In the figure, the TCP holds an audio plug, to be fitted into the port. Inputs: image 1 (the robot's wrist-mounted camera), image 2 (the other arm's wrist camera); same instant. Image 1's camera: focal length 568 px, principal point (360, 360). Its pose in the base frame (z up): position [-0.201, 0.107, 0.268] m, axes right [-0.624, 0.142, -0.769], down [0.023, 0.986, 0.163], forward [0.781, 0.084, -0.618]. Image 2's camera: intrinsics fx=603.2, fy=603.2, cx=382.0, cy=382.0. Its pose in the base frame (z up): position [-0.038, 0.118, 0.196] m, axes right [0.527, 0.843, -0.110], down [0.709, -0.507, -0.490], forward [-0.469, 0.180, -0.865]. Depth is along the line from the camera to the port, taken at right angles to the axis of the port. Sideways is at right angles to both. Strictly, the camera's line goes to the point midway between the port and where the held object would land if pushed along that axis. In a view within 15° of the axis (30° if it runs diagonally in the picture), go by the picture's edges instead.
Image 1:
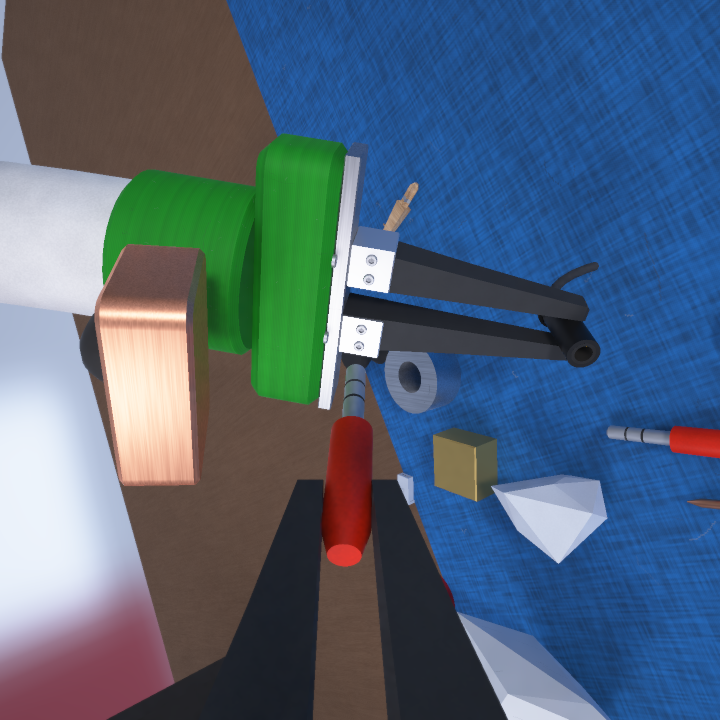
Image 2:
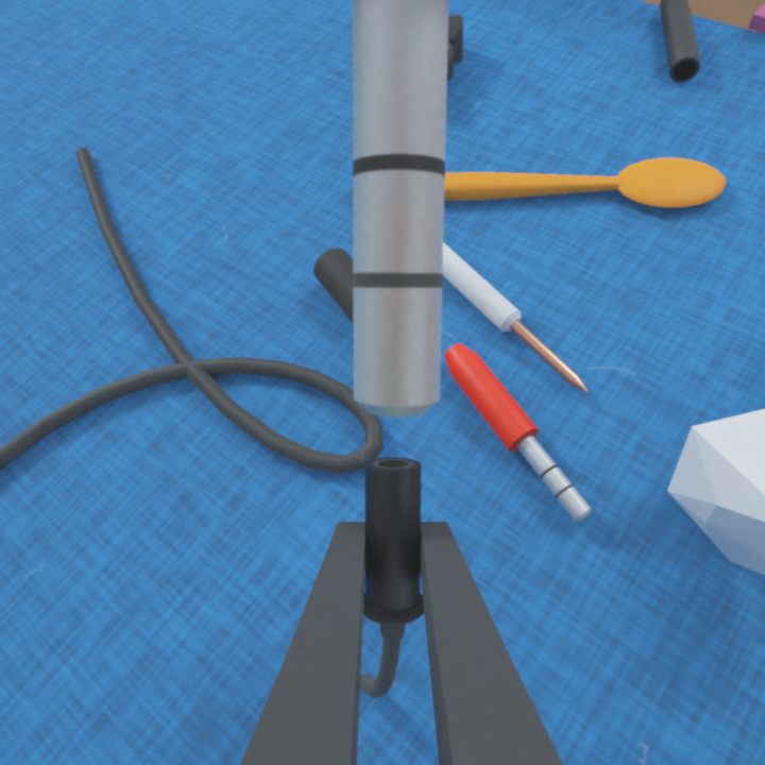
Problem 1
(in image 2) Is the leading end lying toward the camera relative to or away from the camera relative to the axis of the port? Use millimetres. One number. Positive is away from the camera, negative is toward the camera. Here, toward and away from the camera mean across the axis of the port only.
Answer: -86.9
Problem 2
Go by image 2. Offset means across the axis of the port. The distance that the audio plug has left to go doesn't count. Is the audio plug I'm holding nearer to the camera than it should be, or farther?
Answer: It's nearer than it should be.
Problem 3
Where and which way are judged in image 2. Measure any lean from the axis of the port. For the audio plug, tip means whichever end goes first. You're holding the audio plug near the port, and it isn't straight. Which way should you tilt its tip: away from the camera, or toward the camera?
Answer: toward
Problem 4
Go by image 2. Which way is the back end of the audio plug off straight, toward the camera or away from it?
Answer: Toward the camera, by 3.2°.
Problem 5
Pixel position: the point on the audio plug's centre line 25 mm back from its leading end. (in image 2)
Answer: (400, 46)
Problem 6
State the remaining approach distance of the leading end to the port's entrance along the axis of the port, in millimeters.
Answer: 26.1 mm
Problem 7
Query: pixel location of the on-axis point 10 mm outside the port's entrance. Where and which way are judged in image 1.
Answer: (593, 369)
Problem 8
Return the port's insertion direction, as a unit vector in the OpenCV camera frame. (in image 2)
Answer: [0.00, 0.99, 0.11]
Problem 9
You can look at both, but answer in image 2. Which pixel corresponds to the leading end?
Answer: (396, 410)
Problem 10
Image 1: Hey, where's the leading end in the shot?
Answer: (356, 370)
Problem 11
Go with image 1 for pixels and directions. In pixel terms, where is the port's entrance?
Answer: (583, 353)
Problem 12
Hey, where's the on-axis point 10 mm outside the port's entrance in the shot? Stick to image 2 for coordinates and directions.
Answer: (393, 419)
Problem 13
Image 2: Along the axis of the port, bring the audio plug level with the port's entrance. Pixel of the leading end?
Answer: (395, 736)
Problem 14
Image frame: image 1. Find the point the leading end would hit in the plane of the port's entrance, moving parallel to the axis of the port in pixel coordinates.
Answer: (354, 329)
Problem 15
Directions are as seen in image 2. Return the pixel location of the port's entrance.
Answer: (393, 464)
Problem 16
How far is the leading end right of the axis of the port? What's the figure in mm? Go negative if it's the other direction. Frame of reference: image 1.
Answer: -75.1
